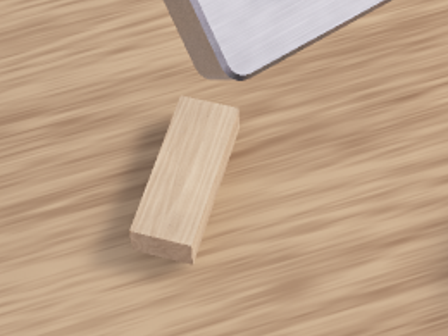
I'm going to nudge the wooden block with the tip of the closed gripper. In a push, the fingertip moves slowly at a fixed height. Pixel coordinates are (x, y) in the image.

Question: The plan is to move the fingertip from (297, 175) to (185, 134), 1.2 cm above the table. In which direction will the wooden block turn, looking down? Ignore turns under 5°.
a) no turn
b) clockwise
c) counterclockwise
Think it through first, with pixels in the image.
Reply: In the image, it goes mostly left.
The center of mass is at (186, 177).
The push's line passes above the center of mass.
Pushing left, above the center of mass, turns it counterclockwise.
Answer: c
